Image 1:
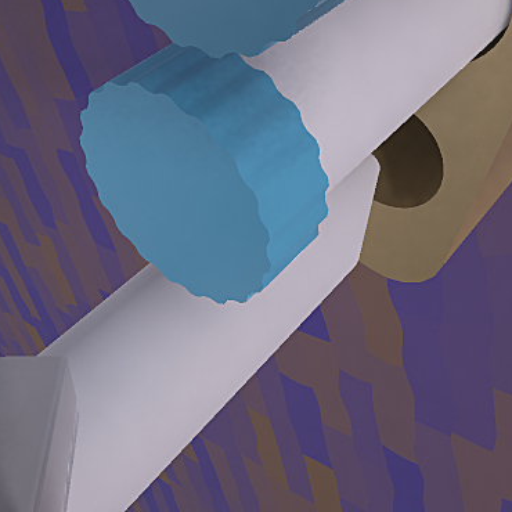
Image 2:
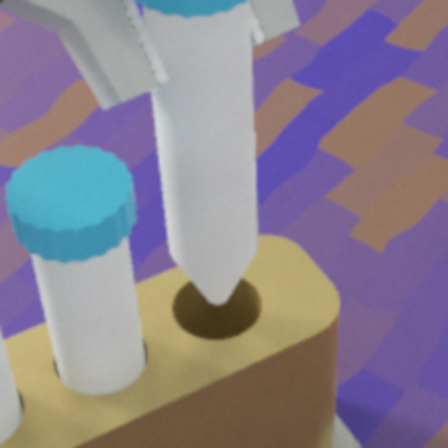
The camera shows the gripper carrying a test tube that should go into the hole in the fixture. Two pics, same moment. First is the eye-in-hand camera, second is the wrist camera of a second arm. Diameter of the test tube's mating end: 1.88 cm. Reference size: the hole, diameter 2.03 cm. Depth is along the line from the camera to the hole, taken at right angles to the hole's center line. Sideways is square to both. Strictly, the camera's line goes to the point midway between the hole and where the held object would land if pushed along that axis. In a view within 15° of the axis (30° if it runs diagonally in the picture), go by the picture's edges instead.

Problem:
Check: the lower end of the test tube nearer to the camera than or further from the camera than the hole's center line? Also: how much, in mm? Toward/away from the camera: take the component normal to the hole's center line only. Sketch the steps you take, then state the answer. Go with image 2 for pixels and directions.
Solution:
Image 2: tip at [217, 296], hole at [217, 305]
Image 1: tip at [366, 163], hole at [383, 153]
Let g be the gap along the axis, d the offset away from image 2's camera, and s the offset to the right in image 2
s ≈ 0.3 mm
In image 2 it looks 2.1 mm out along the axis: 0.66 g + 0.75 d = 2.1
In image 1 it looks -0.7 mm across the axis (down is positive): 1.0 d - 0.08 s = -0.7
Solving: g = 4.0 mm, d = -0.7 mm
Answer: Nearer, 0.7 mm

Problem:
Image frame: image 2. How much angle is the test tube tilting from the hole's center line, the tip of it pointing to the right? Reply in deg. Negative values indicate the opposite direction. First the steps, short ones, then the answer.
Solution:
Tip at [217, 296]
50 mm back along its center line: [204, 123]
If it were straight, that would be at [205, 123]
The difference has a component of 0.8 px to the left
At about 5.22 px/mm, that's 0.8 / 5.22 = 0.2 mm
Its rear end leans asin(0.2 / 50) = 0° that way
Answer: 0
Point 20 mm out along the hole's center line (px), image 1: [310, 222]
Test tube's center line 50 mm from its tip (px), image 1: [138, 376]
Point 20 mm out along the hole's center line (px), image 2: [212, 244]
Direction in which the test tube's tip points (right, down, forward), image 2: [0.01, 0.70, 0.72]
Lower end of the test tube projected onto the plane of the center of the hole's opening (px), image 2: [218, 307]
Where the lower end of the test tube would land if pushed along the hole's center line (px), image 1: [379, 151]
